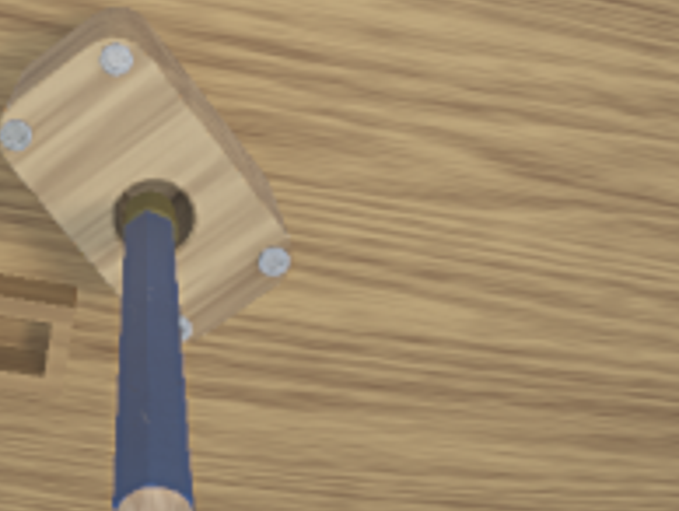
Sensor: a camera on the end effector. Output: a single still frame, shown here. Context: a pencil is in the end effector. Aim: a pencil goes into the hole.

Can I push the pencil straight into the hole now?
Yes. It's lined up and straight, so slide it straight in.
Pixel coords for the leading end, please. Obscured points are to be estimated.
[149, 214]
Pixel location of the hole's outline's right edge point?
[194, 218]
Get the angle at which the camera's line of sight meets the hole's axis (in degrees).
19.5 deg
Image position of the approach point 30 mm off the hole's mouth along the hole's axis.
[155, 274]
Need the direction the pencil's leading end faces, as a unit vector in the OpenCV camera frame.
[-0.01, -0.30, 0.95]
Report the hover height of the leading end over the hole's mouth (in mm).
0.2 mm
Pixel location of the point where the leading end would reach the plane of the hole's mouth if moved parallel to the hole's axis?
[149, 213]
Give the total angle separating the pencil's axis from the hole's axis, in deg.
0.4 deg
